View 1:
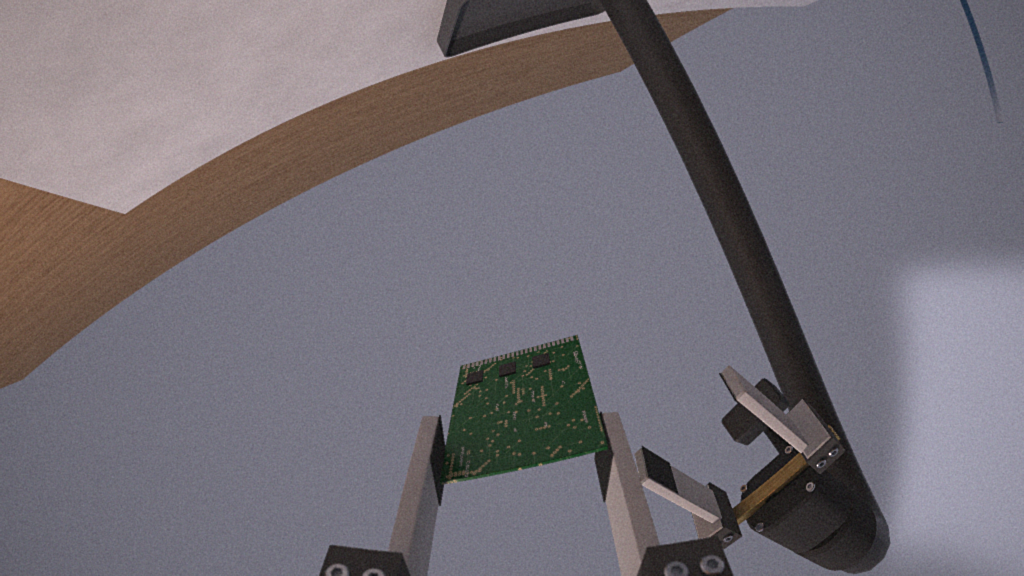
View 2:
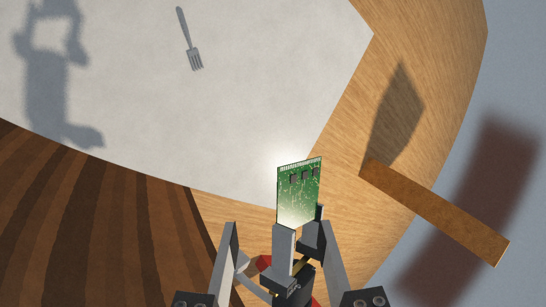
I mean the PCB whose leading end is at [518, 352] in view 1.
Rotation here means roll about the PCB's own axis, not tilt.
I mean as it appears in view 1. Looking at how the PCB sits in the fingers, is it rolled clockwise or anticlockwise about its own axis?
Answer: anticlockwise

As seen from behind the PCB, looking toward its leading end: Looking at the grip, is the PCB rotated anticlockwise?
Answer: yes

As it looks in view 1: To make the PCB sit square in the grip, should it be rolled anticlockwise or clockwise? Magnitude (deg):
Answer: 16 degrees clockwise

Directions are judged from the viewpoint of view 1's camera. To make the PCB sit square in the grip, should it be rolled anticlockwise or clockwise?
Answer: clockwise
